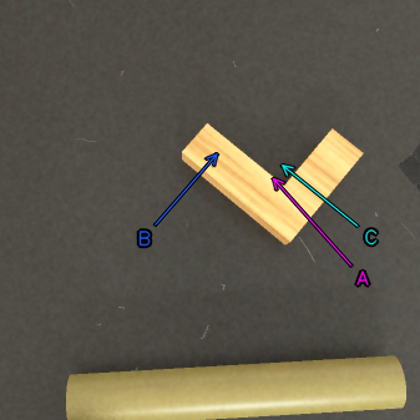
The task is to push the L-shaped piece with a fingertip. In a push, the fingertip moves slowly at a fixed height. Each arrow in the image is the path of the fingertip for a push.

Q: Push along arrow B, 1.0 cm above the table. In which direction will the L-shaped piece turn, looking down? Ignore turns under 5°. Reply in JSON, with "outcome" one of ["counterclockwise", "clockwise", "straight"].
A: {"outcome": "clockwise"}
